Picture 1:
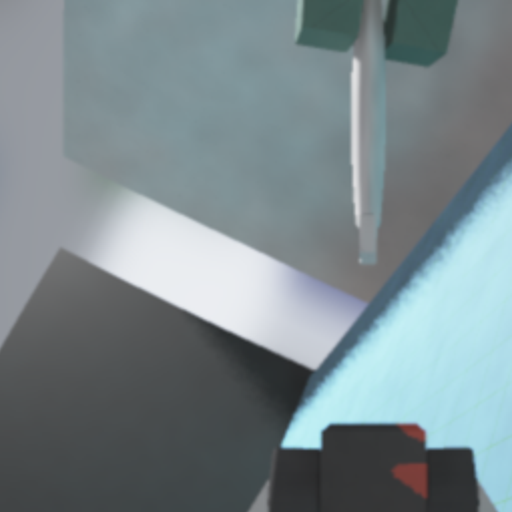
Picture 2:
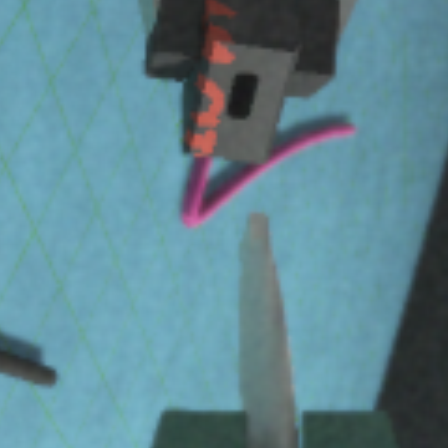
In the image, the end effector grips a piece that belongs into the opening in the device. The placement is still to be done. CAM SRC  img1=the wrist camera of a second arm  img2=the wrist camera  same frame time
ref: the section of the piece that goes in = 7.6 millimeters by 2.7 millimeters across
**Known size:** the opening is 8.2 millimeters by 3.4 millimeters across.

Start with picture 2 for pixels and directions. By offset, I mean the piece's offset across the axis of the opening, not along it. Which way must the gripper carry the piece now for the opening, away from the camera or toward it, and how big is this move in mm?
Toward the camera, 3.1 mm.
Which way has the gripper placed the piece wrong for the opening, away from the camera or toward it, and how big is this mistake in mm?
Away from the camera, 3.1 mm.
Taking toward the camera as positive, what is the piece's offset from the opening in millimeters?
-3.1 mm
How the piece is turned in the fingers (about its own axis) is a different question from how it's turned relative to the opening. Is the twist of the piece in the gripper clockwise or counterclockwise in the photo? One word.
clockwise
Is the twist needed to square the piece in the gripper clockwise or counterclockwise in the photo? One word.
counterclockwise
